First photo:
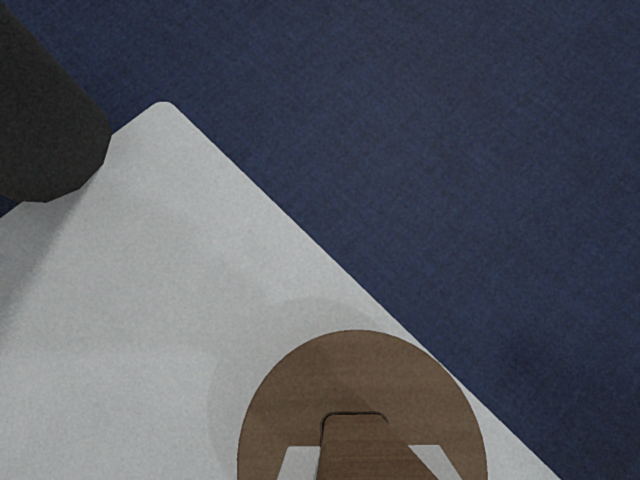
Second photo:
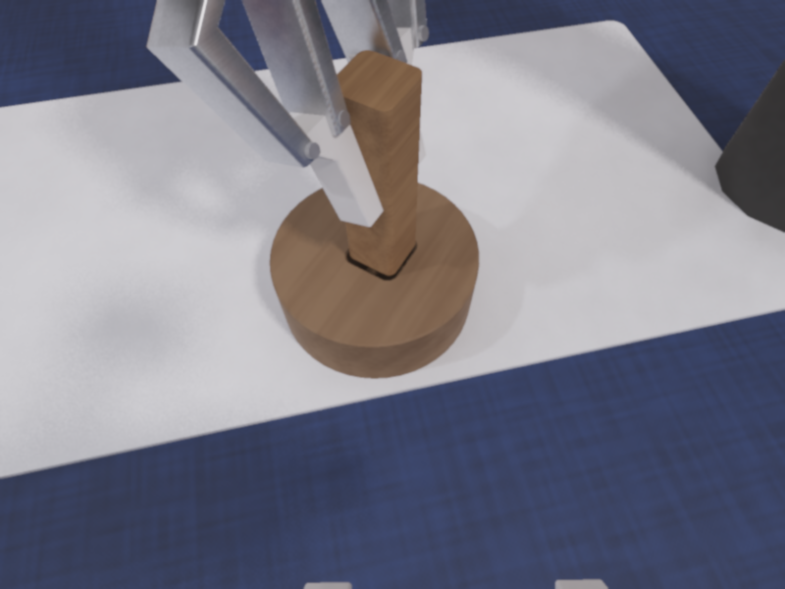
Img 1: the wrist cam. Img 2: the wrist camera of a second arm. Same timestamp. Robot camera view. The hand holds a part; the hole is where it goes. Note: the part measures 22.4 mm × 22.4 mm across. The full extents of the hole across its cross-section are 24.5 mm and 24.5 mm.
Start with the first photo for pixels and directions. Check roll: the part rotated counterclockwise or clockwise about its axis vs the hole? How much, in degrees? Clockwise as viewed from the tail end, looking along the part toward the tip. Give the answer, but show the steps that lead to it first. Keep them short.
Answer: Across its tip, its midline runs from (325, 449) to (387, 448)
Matched to the hole, that would run from (325, 449) to (387, 448)
So it's rolled about 0°
=> 0°
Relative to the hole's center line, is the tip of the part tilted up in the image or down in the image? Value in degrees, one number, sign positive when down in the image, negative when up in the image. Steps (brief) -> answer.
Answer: Tip at (355, 448)
30 mm back along its center line: (361, 471)
If it were straight, that would be at (361, 470)
The difference has a component of 0.7 px down in the image
At about 4.0 px/mm, that's 0.7 / 4.0 = 0.2 mm
Its tail end leans asin(0.2 / 30) = 0° that way
=> 0
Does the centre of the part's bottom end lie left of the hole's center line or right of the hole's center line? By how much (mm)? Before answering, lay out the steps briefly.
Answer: Tip at (355, 448), hole at (355, 450)
Gap along the axis ≈ 2.5 mm
Pushed straight in, it lands at (355, 447)
Its miss has a component of 0.3 px right
Scale that way ≈ 2.72 px/mm
Offset = 0.3 / 2.72 = 0.1 mm
=> 0.1 mm right
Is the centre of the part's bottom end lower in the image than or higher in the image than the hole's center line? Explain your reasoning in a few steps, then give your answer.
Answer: Tip at (355, 448), hole at (355, 450)
Gap along the axis ≈ 2.5 mm
Pushed straight in, it lands at (355, 447)
Its miss has a component of 2.8 px up in the image
Scale that way ≈ 3.06 px/mm
Offset = 2.8 / 3.06 = 0.9 mm
=> higher
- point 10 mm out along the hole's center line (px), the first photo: (356, 456)
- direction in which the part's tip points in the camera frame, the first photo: [0.04, 0.31, 0.95]
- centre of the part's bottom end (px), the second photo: (382, 248)
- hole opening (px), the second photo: (381, 250)
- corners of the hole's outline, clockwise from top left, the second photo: (372, 220), (419, 242), (391, 282), (342, 258)
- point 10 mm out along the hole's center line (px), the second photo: (380, 236)
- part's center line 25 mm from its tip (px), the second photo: (381, 209)
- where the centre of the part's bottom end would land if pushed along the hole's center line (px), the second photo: (382, 251)
